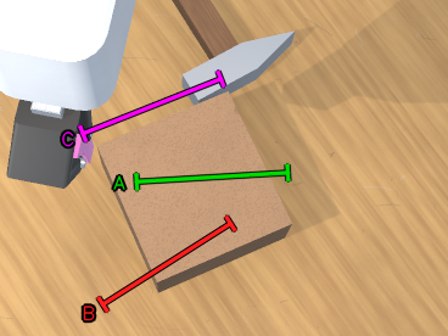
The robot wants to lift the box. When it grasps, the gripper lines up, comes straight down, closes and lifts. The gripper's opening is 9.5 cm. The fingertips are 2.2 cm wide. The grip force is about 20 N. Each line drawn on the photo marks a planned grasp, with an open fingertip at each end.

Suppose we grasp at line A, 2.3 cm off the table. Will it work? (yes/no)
no
